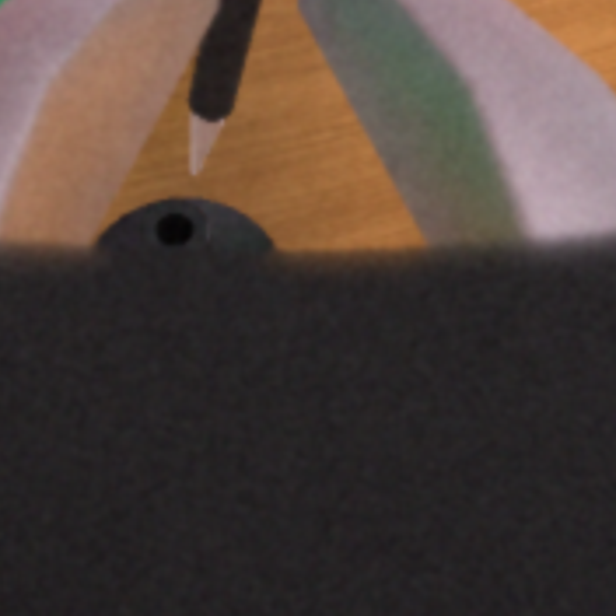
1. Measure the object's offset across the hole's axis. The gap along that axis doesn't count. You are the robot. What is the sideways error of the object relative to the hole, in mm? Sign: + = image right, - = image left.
+5 mm

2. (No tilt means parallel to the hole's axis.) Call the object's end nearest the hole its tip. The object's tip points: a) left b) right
a
